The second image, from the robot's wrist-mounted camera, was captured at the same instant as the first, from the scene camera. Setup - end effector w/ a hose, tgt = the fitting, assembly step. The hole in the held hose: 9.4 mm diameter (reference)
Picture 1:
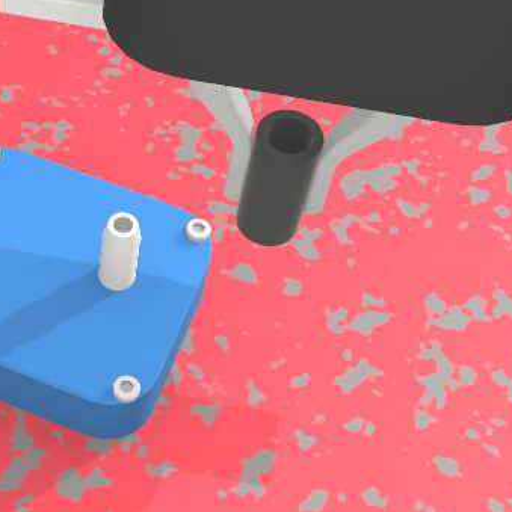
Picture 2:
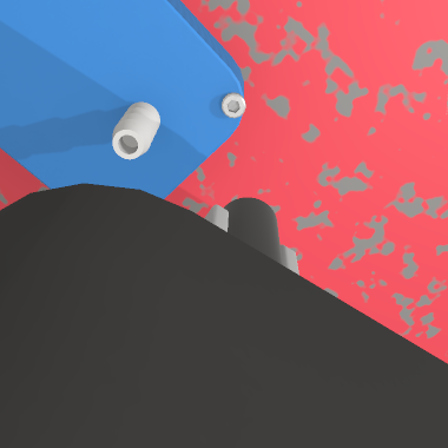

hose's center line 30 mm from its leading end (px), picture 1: (289, 136)
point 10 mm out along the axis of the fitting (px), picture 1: (126, 199)
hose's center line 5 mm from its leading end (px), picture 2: (247, 234)
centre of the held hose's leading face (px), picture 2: (247, 224)

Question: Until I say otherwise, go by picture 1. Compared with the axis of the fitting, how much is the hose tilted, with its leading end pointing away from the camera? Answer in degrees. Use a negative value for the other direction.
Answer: 0
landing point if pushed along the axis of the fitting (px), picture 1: (260, 242)
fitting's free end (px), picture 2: (128, 144)

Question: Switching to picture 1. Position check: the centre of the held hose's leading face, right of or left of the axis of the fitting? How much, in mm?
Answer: right, 31 mm

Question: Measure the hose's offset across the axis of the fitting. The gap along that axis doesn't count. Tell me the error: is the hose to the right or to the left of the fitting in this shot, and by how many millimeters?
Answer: To the right, 31 millimeters
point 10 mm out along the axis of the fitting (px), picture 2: (119, 159)
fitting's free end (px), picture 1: (123, 224)
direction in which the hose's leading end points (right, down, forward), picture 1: [-0.04, 0.58, 0.81]
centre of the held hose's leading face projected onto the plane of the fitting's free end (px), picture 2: (247, 209)
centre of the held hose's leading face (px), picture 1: (266, 221)

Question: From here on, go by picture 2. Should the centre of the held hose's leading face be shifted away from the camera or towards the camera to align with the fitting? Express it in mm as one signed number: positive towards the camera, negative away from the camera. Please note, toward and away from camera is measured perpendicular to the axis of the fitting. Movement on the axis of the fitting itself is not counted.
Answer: 8
